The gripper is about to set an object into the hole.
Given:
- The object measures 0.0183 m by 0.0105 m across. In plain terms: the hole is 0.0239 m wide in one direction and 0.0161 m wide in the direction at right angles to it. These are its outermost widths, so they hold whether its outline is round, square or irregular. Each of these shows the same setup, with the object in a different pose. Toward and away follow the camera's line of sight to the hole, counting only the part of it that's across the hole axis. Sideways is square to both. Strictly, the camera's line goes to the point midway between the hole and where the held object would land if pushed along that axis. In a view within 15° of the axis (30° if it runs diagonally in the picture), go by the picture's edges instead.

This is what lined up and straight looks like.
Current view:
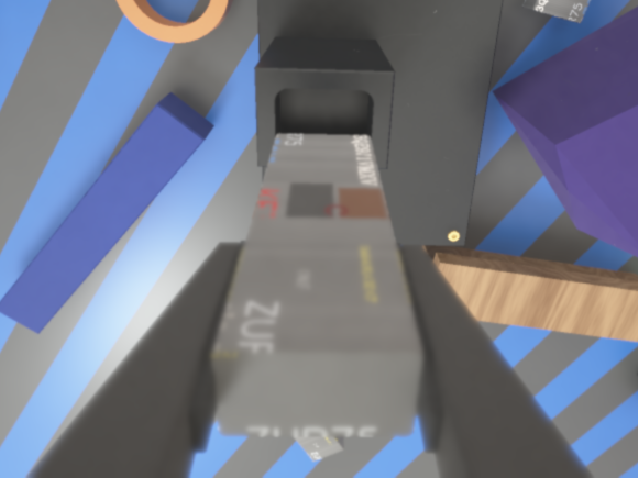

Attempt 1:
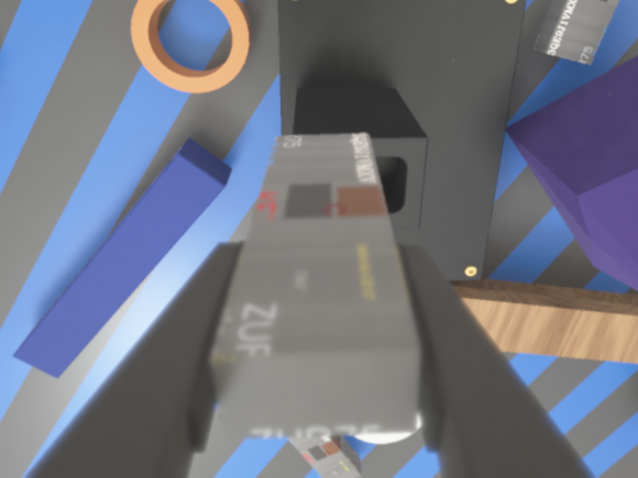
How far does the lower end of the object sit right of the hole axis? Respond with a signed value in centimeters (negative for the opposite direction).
-0.7
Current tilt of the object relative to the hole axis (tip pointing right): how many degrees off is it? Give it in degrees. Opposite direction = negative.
2
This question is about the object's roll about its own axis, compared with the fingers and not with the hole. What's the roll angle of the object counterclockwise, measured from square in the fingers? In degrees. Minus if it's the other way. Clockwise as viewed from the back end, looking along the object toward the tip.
3

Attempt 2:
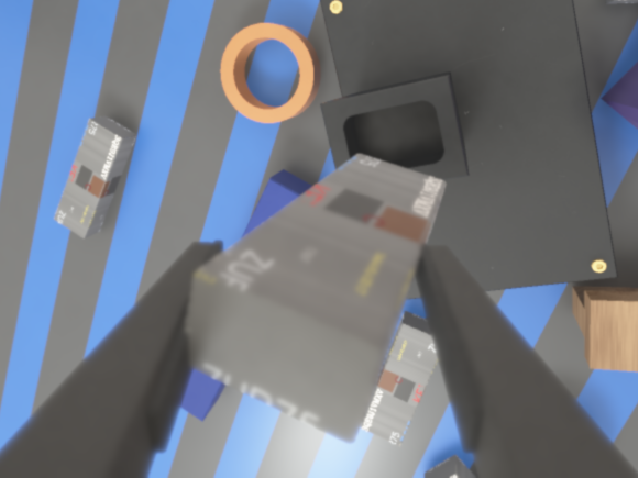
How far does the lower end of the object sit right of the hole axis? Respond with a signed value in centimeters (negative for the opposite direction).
0.4
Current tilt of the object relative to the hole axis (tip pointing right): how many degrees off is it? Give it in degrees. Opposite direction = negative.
5
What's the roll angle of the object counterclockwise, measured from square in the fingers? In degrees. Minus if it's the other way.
-12

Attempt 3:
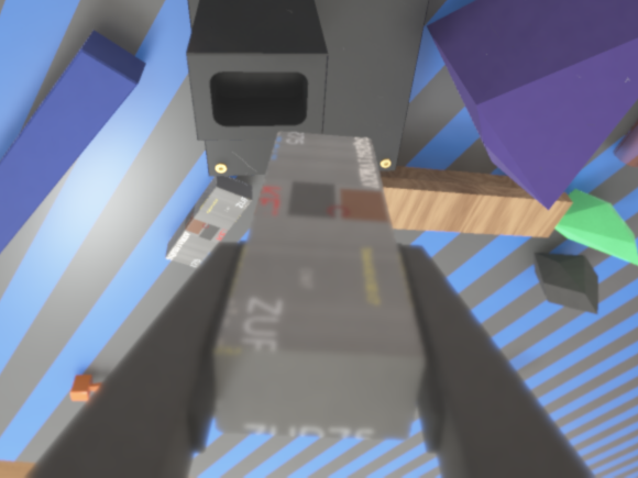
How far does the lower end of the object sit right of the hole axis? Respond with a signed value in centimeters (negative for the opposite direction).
1.3
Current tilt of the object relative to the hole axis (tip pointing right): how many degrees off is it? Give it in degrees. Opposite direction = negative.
6
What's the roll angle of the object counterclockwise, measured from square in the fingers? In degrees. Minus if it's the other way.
-3

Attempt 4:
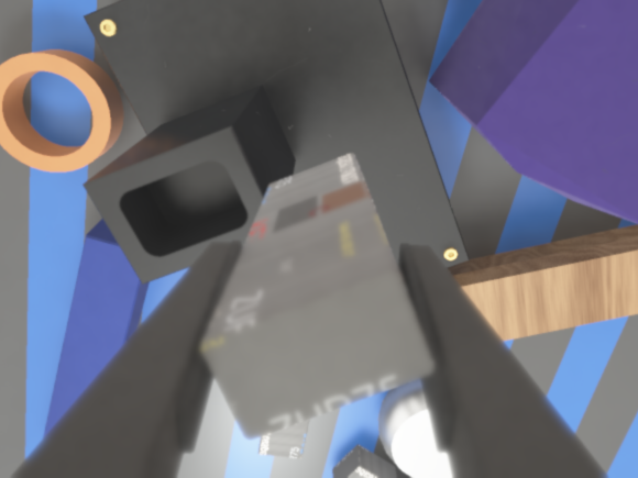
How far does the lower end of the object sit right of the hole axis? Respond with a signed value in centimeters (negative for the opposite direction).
2.5
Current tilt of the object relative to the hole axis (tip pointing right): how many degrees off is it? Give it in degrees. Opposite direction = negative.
2
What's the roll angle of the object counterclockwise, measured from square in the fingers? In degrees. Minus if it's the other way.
23

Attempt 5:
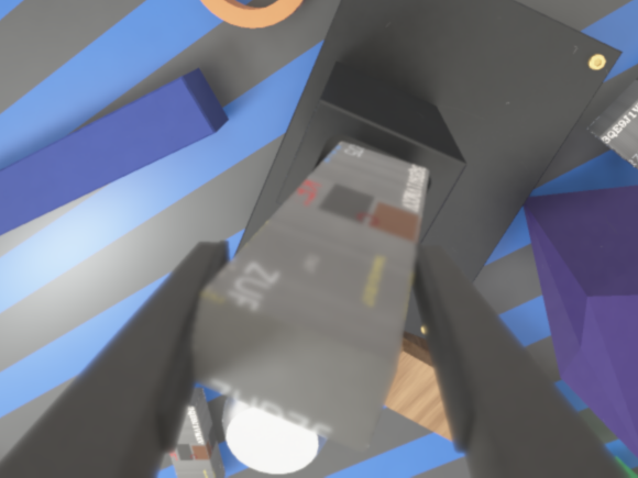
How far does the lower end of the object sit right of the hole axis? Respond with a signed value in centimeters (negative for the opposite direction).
0.2
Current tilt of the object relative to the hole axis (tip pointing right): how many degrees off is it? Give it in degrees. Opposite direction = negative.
9
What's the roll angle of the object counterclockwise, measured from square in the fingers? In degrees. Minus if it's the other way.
-13

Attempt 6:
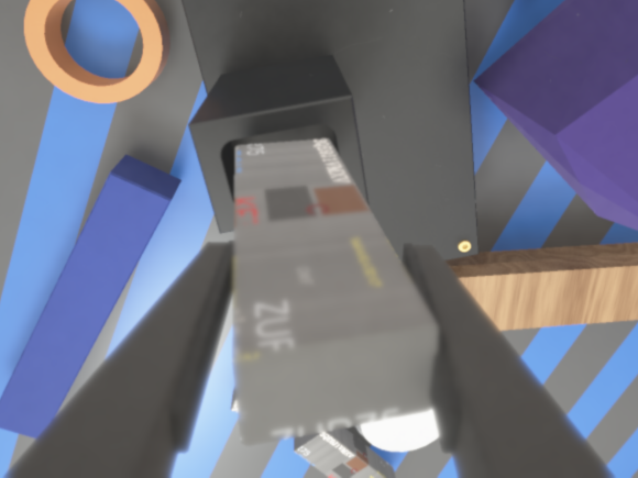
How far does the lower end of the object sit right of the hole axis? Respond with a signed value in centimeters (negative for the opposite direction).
0.0
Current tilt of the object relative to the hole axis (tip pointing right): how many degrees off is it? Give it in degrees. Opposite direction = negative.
-6
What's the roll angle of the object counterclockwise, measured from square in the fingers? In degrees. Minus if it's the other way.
3

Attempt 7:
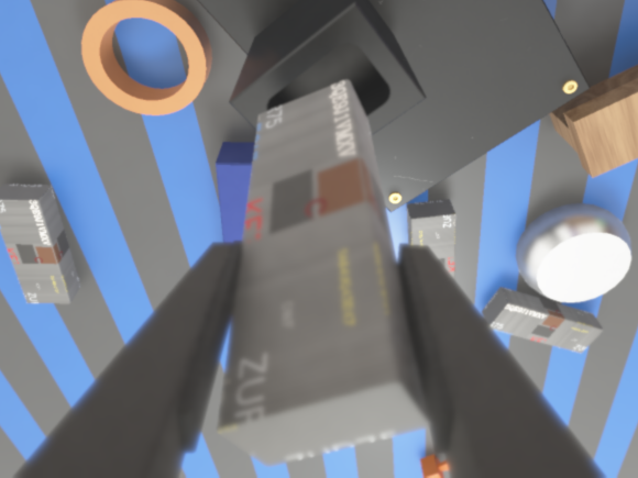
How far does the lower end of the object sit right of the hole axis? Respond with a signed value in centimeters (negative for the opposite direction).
-0.3
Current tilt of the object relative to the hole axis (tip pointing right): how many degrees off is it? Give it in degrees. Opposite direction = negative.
-1
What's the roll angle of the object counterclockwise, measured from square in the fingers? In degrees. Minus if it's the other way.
25
